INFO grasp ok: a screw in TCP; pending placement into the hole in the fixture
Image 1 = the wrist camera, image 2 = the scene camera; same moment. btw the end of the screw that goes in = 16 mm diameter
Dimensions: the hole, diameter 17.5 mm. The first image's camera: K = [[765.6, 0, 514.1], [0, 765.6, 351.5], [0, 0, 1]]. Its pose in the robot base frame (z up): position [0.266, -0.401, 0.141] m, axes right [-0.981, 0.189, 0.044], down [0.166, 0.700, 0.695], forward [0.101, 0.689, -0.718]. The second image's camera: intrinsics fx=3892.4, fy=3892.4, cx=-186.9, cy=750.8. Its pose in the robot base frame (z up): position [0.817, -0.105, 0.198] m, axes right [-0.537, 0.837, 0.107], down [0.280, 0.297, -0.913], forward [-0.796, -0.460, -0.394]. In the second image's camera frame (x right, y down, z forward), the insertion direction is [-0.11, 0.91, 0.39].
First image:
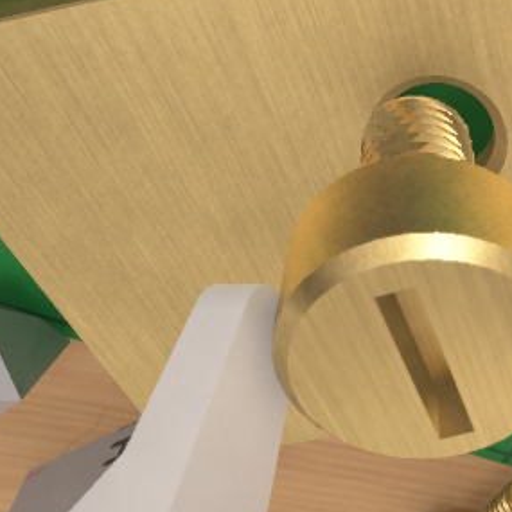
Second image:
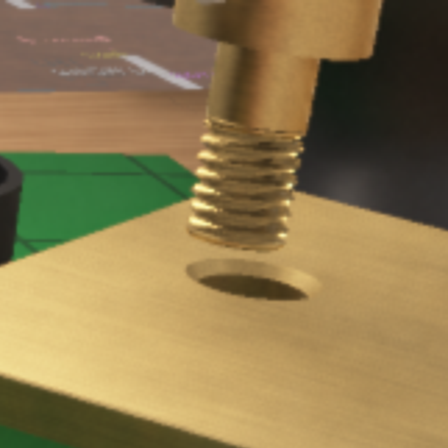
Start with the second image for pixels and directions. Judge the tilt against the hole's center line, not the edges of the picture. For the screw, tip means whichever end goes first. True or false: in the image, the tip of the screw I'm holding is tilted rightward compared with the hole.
False

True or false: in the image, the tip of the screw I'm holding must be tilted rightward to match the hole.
True

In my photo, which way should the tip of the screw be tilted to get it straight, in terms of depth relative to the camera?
Away from the camera

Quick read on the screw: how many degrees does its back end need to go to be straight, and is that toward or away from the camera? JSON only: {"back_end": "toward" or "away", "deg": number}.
{"back_end": "toward", "deg": 4}
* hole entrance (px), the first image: (437, 143)
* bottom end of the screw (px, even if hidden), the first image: (416, 145)
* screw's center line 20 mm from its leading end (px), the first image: (420, 222)
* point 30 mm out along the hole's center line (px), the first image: (431, 264)
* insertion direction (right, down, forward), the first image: [-0.04, -0.69, 0.72]
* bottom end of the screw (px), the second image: (234, 239)
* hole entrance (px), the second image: (254, 279)
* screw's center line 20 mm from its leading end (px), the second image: (258, 110)
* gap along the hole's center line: 5.9 mm
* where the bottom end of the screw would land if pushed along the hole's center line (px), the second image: (228, 276)
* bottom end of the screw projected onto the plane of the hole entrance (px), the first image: (418, 125)

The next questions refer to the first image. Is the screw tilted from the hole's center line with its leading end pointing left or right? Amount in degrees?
4 deg left
